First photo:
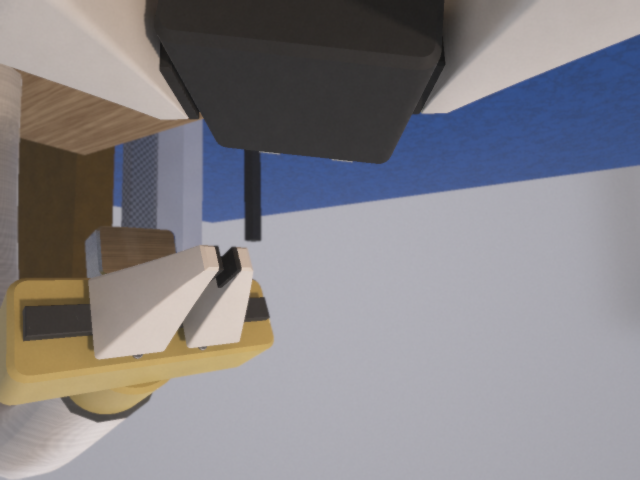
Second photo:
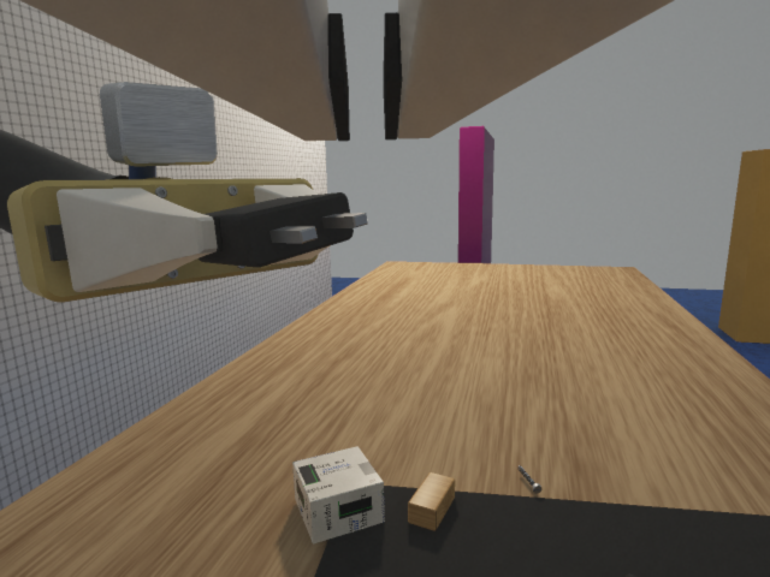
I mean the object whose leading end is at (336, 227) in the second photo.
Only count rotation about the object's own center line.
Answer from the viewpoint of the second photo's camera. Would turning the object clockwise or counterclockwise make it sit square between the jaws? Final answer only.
Clockwise
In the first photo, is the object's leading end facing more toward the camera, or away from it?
Away
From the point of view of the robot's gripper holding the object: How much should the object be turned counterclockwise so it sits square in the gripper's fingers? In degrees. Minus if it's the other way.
+8
